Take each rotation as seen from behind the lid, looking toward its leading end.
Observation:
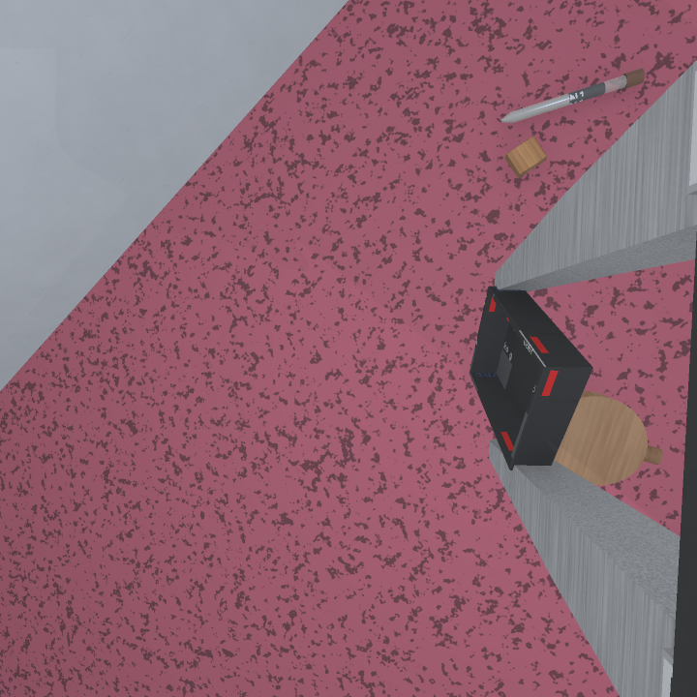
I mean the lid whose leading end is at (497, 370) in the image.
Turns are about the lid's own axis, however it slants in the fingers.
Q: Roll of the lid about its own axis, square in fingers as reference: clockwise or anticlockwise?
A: Anticlockwise
